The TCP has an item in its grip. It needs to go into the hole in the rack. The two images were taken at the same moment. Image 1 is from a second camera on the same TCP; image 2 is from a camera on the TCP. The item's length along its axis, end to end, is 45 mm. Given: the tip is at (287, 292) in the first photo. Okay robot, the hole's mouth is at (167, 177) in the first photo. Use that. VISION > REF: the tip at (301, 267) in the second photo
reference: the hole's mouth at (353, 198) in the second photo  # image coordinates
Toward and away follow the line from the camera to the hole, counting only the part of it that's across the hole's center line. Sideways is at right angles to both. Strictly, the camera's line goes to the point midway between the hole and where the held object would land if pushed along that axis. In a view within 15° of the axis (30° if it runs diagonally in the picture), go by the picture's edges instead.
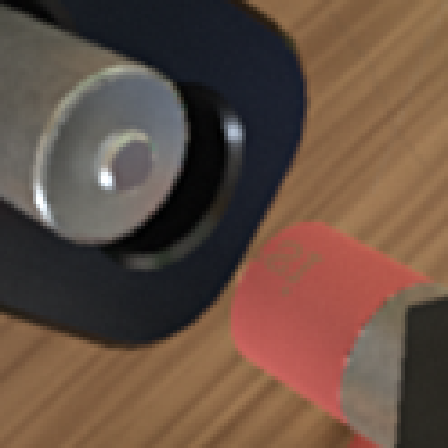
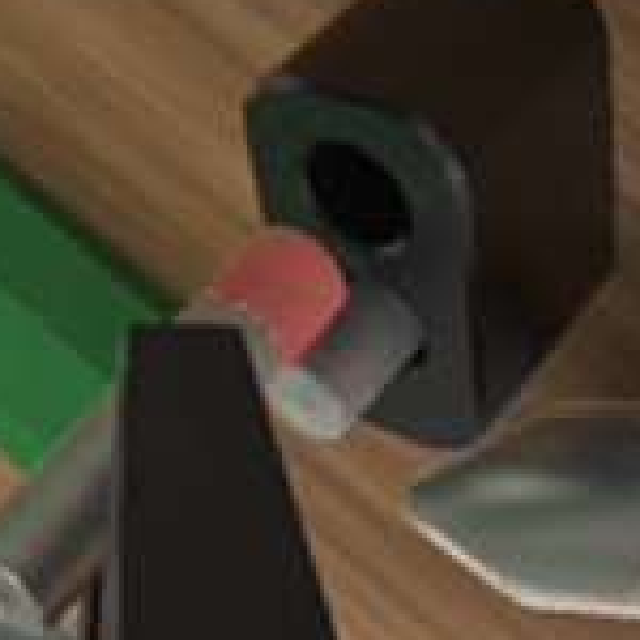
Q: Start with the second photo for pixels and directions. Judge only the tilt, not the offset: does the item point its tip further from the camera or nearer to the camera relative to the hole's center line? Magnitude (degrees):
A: nearer, 1 degree

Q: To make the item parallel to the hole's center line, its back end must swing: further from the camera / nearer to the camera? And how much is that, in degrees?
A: nearer, 1 degree

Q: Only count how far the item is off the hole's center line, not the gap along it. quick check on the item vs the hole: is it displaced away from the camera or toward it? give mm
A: toward the camera, 3.4 mm

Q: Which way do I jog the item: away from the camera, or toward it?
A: away

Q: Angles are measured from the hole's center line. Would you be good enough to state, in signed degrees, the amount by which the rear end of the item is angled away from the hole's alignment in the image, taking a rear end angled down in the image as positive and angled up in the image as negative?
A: +2°

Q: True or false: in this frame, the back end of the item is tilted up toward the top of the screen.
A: False

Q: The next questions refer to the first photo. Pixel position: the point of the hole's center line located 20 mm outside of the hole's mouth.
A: (370, 285)

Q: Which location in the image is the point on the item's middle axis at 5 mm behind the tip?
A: (339, 322)

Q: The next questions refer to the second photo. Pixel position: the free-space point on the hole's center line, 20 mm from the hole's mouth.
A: (235, 315)

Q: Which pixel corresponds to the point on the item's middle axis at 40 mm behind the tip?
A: (28, 561)

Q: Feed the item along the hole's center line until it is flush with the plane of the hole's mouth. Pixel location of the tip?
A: (376, 191)

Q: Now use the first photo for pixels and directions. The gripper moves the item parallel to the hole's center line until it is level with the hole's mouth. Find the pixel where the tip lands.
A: (164, 222)
